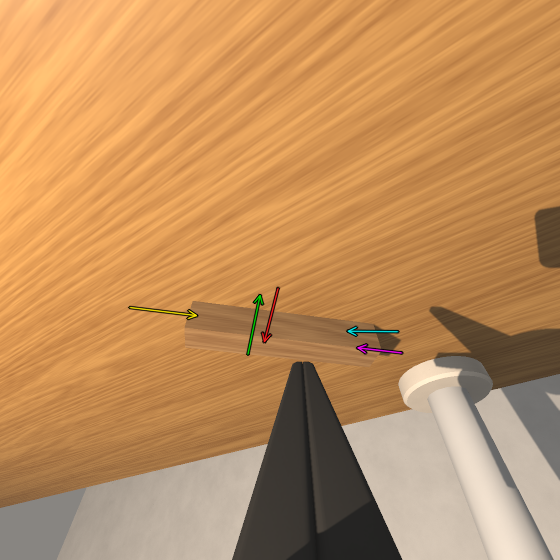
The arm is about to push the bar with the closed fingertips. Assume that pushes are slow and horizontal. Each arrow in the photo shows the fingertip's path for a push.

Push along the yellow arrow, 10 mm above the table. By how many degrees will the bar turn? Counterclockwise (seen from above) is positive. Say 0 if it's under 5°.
0
